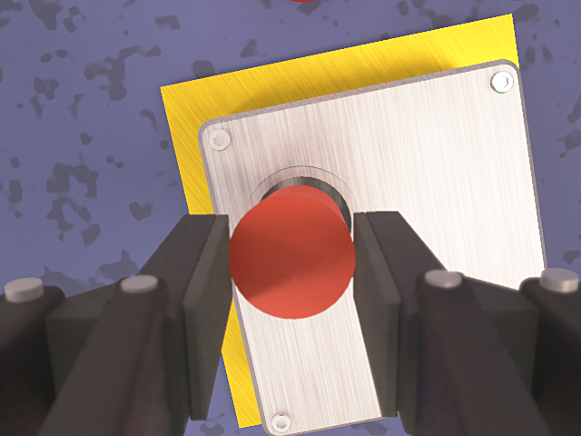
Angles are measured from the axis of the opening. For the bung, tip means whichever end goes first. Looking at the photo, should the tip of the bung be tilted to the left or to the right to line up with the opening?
To the left.
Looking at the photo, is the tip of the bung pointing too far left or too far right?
It's pointing too far right.
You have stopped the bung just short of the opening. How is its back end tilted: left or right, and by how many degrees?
Left, 4°
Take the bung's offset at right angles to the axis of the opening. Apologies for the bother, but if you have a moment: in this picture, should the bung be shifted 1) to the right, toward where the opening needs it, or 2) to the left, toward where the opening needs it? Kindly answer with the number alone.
1
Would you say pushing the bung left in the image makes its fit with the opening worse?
Yes
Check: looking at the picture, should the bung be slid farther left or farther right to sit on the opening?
Farther right
